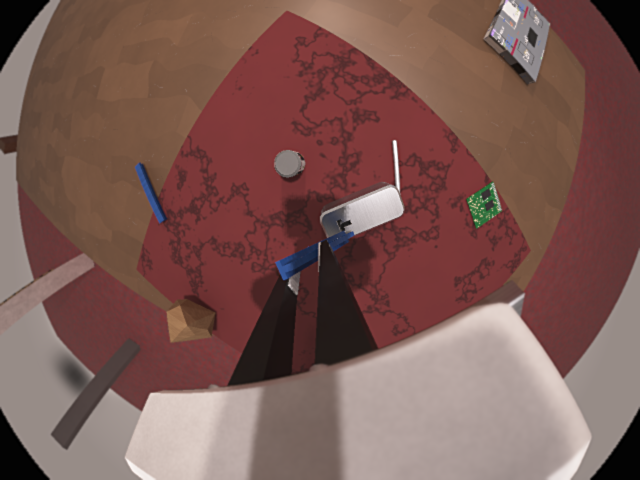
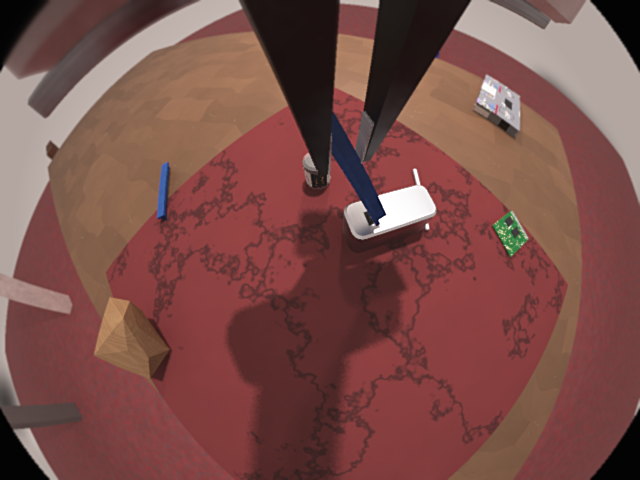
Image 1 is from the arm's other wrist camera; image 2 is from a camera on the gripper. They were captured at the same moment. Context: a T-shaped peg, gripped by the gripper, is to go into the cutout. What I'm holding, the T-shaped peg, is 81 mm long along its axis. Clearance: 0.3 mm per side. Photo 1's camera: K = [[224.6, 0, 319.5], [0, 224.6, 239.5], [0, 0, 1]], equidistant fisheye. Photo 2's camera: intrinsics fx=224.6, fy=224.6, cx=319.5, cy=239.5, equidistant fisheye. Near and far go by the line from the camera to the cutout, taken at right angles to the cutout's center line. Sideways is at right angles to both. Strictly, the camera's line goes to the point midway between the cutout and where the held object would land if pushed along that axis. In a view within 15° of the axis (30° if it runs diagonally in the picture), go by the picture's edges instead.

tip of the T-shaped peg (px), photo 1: [348, 235]
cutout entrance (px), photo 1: [344, 224]
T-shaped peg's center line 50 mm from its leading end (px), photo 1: [317, 252]
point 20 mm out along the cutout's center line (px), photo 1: [346, 231]
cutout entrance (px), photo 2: [373, 216]
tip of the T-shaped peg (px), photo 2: [379, 217]
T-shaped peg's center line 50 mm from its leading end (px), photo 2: [351, 165]
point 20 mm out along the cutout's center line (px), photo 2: [378, 202]
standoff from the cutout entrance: 11 mm
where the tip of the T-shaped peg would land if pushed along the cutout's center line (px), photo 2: [376, 224]
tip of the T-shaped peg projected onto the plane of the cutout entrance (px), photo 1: [347, 231]
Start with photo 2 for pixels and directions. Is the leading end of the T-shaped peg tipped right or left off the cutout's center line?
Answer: right
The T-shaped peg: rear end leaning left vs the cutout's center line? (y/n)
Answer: yes
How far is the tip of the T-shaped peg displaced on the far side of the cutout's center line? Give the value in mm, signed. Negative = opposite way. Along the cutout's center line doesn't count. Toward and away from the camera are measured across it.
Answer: -5
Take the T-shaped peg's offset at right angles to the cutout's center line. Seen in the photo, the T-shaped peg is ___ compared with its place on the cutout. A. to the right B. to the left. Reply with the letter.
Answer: A
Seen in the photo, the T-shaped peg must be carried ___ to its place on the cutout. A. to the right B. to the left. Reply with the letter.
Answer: B
